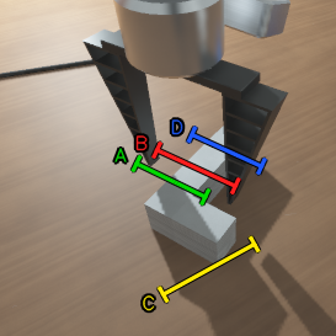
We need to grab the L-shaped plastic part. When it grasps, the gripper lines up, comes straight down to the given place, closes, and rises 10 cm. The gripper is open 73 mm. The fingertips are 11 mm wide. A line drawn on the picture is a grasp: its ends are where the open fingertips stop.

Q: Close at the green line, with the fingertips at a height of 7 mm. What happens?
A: A finger hits the L-shaped plastic part on the way in.
